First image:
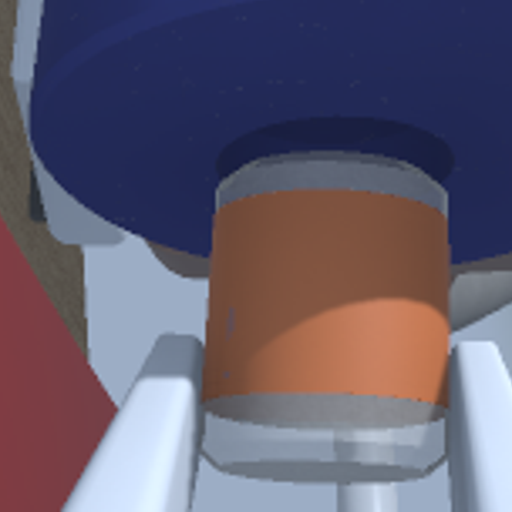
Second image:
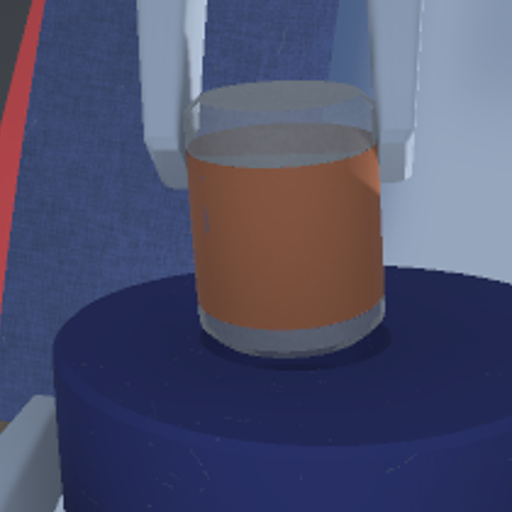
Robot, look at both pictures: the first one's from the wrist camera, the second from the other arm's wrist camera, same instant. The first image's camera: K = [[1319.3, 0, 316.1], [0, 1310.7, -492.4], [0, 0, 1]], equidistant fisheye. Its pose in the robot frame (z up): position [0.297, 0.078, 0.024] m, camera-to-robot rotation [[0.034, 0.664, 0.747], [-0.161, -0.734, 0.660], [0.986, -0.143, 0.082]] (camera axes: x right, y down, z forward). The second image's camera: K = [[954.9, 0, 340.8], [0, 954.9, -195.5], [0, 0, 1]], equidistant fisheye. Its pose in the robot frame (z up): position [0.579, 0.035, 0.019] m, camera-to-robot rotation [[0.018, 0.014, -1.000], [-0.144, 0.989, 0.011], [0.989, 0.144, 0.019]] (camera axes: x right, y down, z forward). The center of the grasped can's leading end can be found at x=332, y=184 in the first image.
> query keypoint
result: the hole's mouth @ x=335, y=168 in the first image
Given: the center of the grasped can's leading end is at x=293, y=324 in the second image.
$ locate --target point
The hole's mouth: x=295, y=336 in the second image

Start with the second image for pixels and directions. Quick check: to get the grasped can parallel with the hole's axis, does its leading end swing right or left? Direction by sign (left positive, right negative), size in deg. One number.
3.0
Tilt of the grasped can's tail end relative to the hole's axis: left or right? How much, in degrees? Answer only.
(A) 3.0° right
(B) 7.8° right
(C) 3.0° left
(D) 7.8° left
C
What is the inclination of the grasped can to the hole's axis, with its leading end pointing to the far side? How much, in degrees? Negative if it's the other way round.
4.8
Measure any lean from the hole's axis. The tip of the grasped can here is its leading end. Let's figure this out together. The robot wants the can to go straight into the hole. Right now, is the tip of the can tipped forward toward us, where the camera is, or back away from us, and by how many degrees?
Back away from us, 4.8 degrees.
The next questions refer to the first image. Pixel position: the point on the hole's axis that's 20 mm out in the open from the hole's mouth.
x=339, y=322
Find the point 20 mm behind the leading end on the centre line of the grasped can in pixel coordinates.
x=327, y=342
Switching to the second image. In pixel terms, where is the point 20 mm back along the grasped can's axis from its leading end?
x=285, y=199
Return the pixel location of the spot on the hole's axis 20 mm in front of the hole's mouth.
x=295, y=209
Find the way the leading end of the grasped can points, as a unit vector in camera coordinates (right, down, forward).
[0.05, 0.99, -0.11]
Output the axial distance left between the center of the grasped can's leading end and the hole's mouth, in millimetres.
2.0
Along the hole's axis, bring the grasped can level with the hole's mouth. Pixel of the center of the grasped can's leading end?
x=293, y=336
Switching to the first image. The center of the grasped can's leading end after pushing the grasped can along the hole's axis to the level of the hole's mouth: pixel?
x=332, y=169
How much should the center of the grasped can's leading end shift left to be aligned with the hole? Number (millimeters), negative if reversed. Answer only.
-0.4
